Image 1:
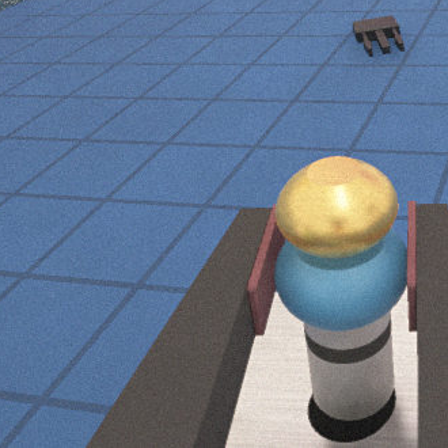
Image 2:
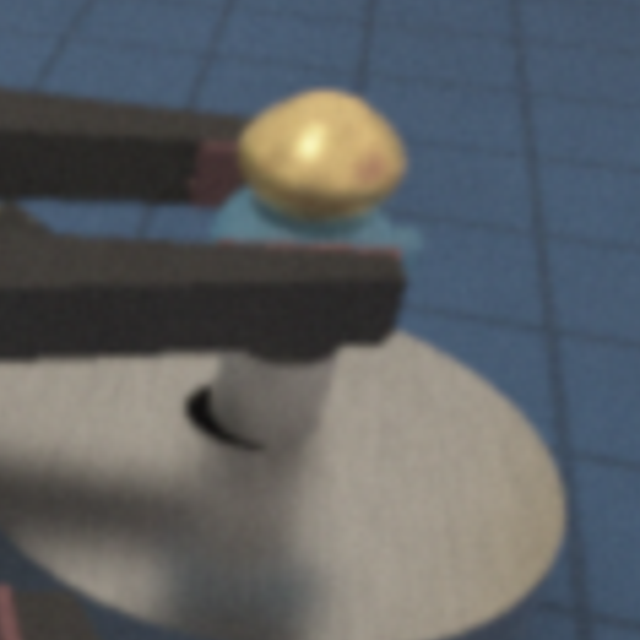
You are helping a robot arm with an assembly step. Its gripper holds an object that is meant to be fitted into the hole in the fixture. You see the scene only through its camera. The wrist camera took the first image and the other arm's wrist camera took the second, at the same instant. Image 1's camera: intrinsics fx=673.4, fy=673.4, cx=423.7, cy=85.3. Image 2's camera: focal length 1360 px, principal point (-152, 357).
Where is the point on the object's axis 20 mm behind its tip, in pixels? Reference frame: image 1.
(346, 308)

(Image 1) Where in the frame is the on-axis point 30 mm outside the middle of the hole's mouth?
(328, 279)

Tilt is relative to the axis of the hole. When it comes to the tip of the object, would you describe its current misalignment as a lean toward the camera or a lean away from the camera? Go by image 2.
Away

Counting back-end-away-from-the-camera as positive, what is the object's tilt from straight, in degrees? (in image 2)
-4 degrees

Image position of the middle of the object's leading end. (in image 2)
(264, 412)

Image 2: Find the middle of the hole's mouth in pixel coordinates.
(242, 414)

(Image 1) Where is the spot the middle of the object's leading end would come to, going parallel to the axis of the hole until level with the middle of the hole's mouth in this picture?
(354, 388)

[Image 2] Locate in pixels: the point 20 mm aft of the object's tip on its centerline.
(289, 301)

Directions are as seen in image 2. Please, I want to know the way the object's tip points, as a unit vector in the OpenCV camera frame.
[0.02, 0.79, 0.61]

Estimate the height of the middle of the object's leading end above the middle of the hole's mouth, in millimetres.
1

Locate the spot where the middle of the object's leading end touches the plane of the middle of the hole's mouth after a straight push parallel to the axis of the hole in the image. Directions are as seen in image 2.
(264, 416)

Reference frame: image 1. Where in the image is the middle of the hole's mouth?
(351, 402)

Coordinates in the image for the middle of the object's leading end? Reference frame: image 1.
(353, 386)

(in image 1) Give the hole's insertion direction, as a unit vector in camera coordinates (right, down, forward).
[0.09, 0.90, 0.43]

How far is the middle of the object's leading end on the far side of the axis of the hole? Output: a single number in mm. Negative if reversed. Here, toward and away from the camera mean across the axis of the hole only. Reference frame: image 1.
3
